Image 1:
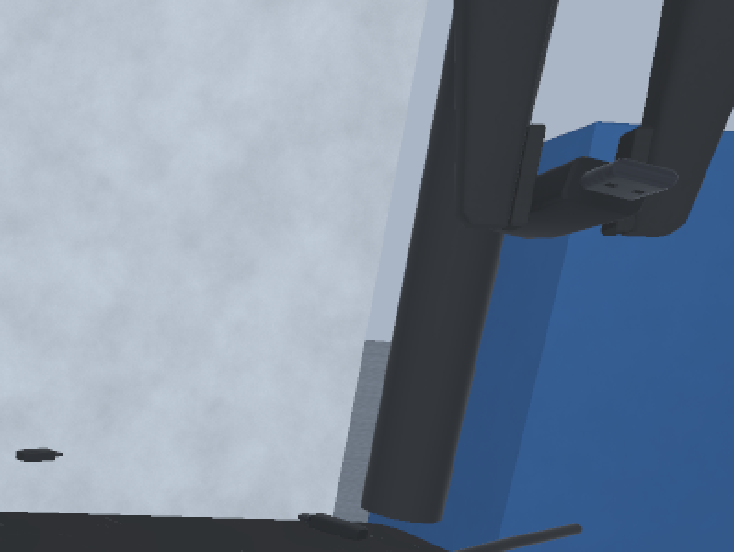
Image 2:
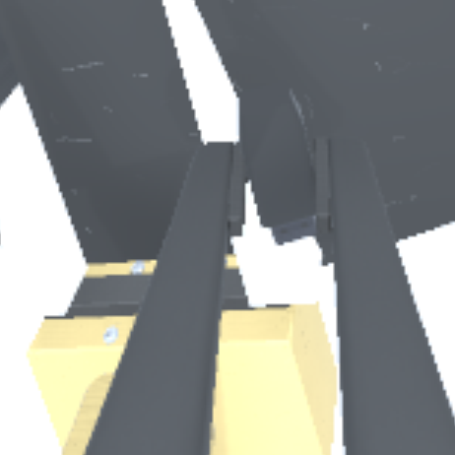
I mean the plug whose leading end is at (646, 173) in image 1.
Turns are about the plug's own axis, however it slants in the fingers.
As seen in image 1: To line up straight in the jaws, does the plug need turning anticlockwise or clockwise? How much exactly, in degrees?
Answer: anticlockwise, 10°

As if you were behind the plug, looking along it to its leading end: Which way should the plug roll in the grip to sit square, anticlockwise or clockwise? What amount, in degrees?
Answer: clockwise, 10°

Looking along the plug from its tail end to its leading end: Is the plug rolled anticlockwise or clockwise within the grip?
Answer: anticlockwise

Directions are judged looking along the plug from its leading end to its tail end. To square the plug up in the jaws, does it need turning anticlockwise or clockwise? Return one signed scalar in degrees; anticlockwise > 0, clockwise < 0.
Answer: 10
